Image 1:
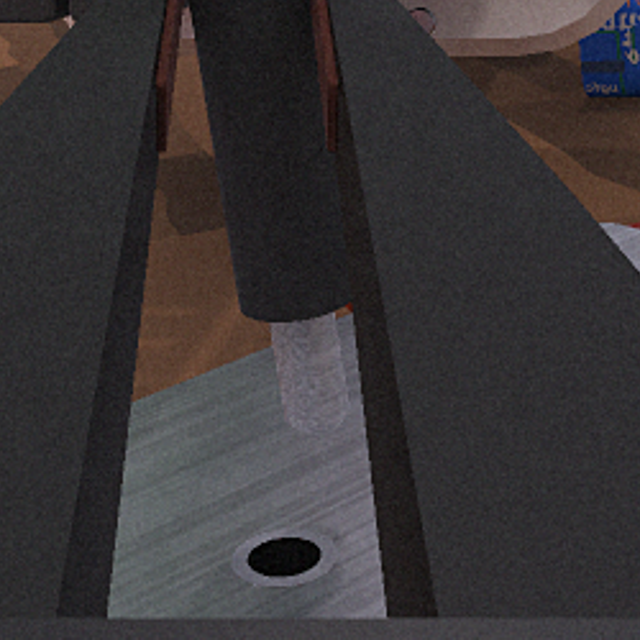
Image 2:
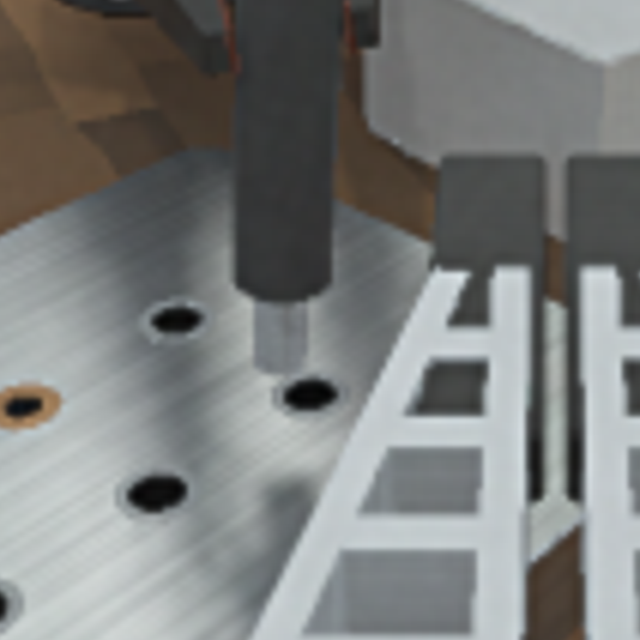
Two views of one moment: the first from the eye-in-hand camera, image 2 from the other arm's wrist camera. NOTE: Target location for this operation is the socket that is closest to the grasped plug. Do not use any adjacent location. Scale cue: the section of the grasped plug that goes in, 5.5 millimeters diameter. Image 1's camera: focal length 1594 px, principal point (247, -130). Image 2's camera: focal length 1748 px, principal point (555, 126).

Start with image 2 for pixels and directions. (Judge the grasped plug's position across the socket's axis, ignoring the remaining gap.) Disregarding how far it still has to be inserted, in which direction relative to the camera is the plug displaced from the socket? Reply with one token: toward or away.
toward
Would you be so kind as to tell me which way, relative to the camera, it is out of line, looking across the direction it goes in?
Toward the camera
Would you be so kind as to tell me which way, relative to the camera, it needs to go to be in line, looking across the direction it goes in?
Away from the camera
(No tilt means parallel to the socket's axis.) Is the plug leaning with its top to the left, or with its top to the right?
Top to the right
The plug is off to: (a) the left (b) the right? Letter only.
a
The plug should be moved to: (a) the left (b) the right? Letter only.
b
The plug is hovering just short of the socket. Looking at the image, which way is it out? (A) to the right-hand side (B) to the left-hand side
B
